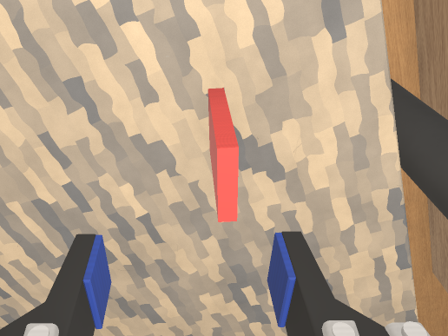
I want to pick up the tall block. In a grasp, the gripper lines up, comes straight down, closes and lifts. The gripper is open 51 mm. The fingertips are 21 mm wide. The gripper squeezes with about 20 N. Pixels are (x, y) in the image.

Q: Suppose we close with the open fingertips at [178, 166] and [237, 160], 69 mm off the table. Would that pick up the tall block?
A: Yes
